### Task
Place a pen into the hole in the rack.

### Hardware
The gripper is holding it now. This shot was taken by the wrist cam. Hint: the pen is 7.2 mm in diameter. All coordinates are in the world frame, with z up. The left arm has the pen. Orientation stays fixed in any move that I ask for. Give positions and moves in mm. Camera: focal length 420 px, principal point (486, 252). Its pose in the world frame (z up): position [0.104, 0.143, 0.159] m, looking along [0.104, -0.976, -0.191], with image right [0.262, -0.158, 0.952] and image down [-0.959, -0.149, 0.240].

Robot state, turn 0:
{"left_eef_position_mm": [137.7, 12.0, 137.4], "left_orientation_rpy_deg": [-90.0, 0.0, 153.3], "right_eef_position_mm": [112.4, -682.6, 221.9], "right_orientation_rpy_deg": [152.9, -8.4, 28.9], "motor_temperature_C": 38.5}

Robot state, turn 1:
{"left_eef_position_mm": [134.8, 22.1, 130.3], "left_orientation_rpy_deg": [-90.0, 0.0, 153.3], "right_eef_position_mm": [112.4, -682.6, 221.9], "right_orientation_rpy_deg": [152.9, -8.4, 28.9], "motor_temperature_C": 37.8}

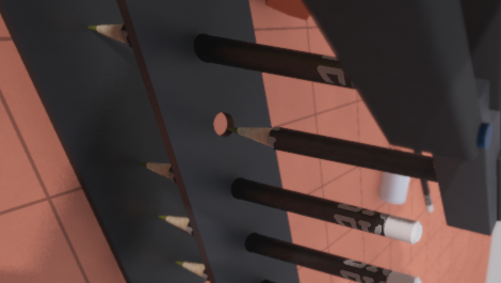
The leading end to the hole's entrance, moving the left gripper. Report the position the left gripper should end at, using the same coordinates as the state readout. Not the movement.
[135.4, 23.6, 130.1]
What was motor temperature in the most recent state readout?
37.8 C
